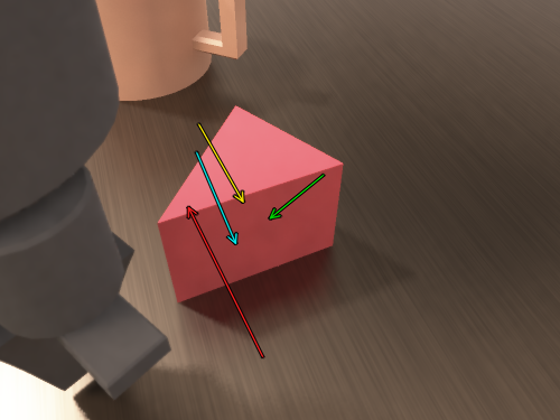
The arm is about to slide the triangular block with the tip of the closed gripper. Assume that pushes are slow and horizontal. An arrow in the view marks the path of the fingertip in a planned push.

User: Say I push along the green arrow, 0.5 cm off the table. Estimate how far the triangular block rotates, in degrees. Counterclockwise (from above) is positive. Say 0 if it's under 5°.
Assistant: 0

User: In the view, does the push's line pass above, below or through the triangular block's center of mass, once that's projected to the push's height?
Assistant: Through it

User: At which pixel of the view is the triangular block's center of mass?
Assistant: [250, 203]

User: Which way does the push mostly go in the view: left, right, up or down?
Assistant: left

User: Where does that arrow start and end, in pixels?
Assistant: From [323, 175] to [270, 218]
